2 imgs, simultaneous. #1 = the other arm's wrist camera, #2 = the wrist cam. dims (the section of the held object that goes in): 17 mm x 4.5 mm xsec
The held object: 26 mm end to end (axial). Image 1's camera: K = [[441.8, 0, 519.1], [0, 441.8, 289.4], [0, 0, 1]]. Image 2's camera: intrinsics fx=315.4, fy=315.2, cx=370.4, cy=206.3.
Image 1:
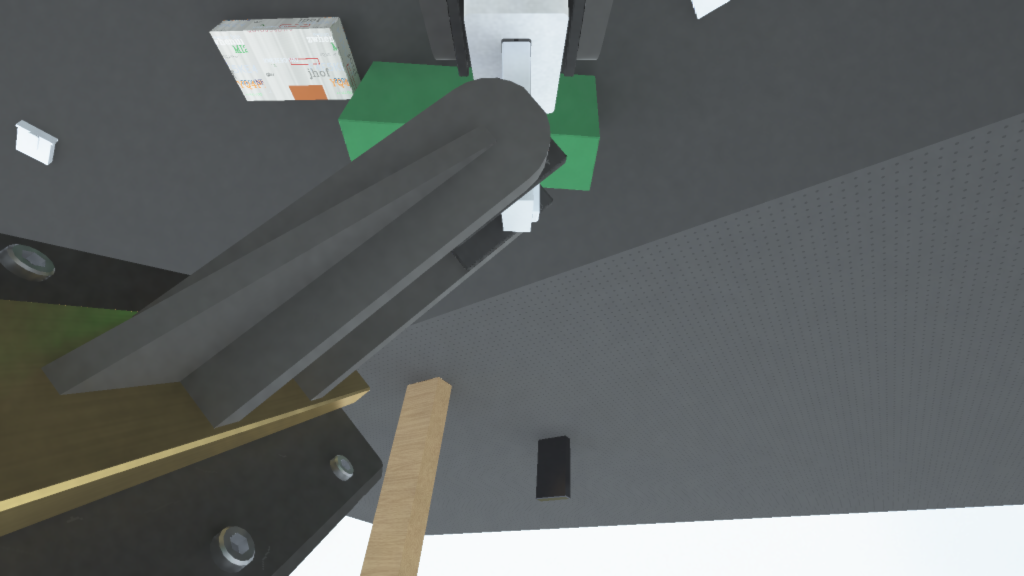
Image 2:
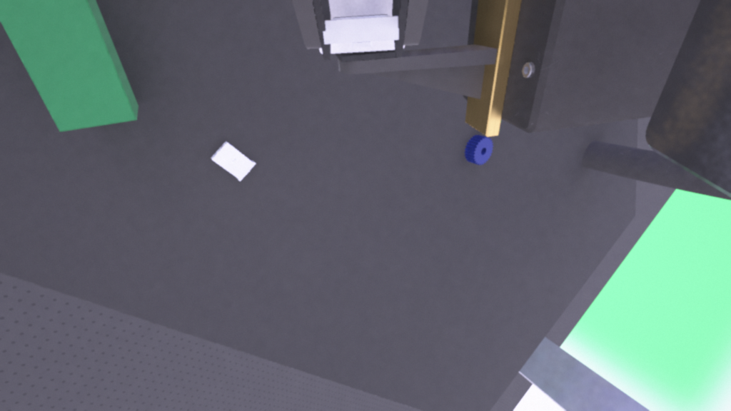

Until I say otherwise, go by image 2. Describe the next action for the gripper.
It's lined up and straight, so guide it straight in.
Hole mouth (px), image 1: [516, 72]
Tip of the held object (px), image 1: [516, 72]
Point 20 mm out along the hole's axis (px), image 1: [516, 181]
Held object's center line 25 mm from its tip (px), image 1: [516, 210]
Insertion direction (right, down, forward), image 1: [0.00, -0.99, 0.12]
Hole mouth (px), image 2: [360, 24]
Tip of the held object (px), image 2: [360, 24]
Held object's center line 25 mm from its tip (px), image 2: [360, 30]
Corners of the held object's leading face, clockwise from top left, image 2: [333, 18], [387, 14], [387, 31], [334, 34]
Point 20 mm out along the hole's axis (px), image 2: [360, 28]
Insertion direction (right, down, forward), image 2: [-0.03, -0.54, 0.84]
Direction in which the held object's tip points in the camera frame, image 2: [-0.03, -0.54, 0.84]
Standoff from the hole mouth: 0.1 mm
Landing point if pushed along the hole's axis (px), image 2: [360, 24]
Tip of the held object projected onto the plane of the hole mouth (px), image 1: [516, 72]
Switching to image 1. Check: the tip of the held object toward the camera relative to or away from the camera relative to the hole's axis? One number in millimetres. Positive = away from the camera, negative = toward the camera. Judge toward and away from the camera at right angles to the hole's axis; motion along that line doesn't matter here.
0.0
